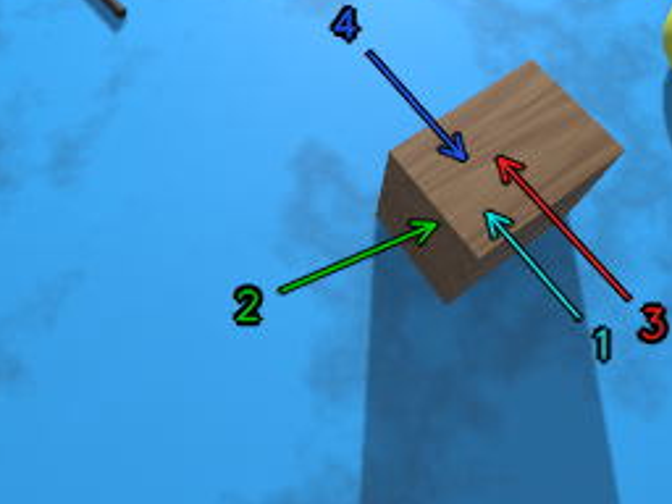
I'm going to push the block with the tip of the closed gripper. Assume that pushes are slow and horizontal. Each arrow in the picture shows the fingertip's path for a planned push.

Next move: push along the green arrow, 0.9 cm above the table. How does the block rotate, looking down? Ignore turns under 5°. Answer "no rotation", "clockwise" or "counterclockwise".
no rotation
